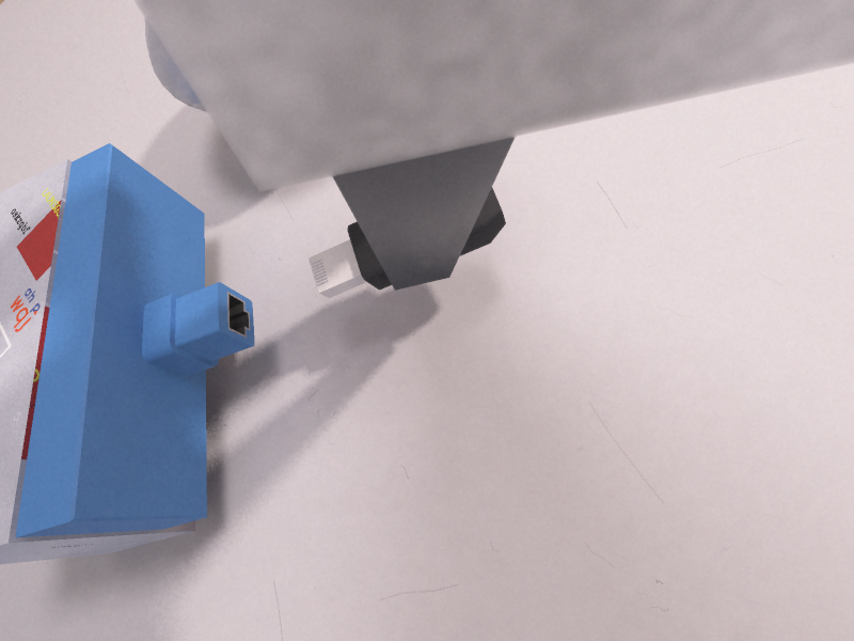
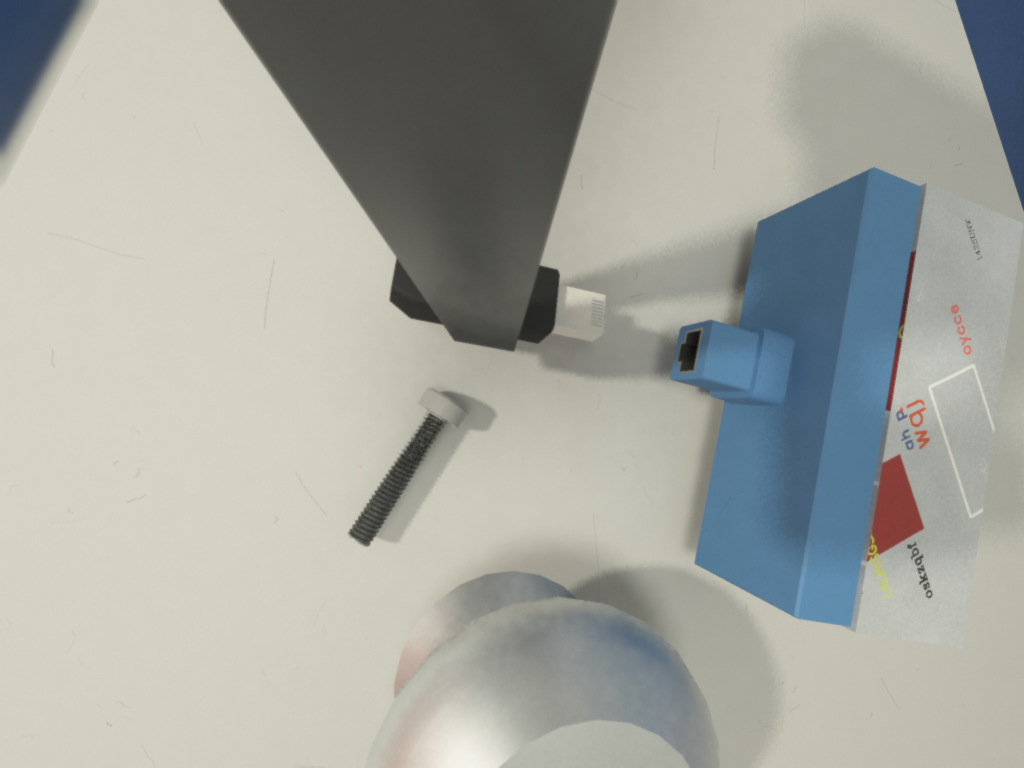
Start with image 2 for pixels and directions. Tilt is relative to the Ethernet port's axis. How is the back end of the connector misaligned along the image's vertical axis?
Tilted down
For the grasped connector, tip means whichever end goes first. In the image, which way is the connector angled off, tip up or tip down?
Tip up
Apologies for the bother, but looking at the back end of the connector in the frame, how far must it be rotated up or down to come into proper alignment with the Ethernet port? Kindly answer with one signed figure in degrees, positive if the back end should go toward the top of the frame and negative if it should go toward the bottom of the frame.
+3°
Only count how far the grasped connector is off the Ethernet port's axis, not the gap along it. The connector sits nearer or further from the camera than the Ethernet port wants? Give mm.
Nearer, 3.7 mm.
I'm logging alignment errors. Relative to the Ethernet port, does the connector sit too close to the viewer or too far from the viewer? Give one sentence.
It sits too close to the viewer.
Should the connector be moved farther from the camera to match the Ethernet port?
Yes
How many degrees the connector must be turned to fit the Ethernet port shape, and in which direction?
10° clockwise
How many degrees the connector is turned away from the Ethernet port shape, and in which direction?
10° counterclockwise
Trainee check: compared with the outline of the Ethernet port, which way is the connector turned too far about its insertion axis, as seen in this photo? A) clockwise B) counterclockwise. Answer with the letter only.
B
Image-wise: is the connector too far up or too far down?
Too far up
